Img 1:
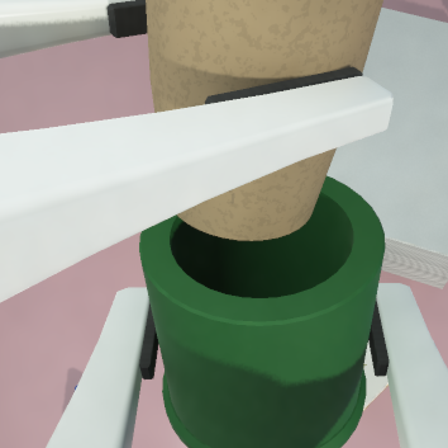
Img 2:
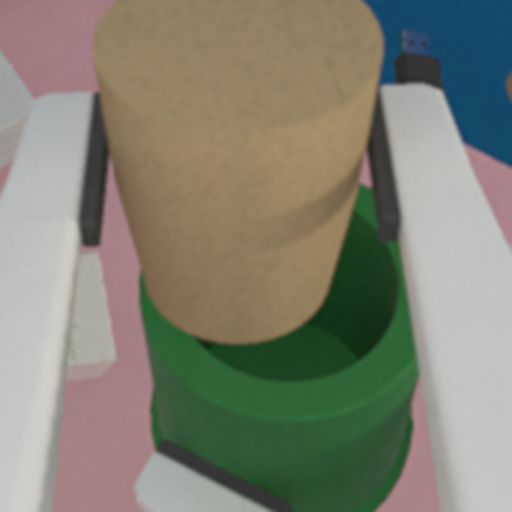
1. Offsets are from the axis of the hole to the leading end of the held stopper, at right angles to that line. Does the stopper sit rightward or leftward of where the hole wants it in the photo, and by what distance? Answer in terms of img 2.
Leftward, 6.2 mm
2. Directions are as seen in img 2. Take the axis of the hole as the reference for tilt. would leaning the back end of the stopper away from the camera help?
no
